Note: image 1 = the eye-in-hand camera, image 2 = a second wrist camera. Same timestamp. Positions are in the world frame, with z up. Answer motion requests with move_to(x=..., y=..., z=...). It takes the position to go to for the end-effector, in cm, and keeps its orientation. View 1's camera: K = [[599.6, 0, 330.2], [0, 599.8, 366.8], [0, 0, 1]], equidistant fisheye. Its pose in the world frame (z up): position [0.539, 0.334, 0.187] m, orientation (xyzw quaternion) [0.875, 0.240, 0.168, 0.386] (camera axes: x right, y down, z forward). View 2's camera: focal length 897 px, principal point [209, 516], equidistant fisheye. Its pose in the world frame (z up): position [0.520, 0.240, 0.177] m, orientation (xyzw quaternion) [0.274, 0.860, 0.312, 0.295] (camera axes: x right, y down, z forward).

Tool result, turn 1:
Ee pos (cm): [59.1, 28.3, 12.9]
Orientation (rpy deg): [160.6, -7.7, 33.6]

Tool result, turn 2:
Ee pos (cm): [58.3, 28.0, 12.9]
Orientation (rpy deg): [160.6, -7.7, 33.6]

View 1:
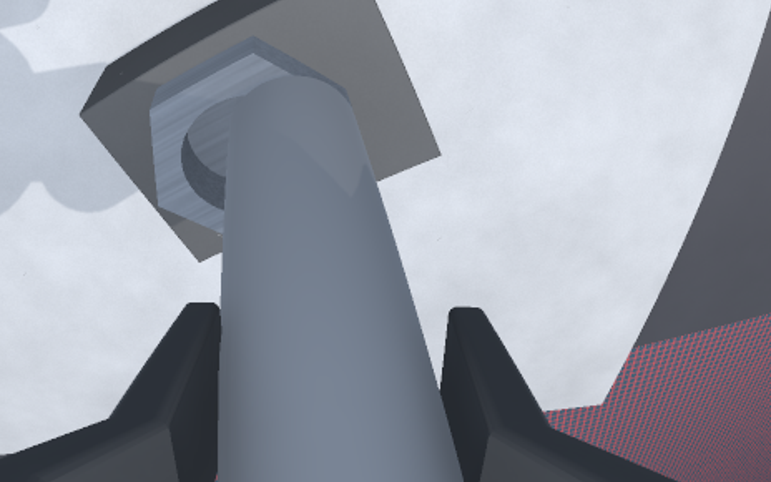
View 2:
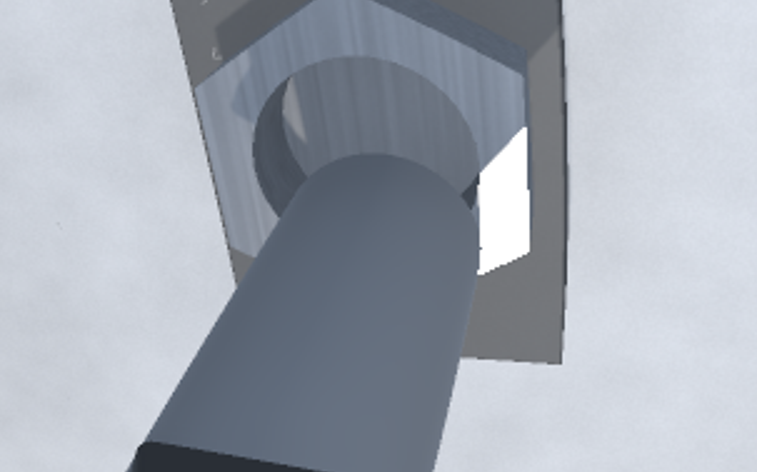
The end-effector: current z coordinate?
12.9
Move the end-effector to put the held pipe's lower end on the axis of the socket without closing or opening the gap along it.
move_to(x=57.8, y=26.8, z=12.9)
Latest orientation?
[160.6, -7.7, 33.6]
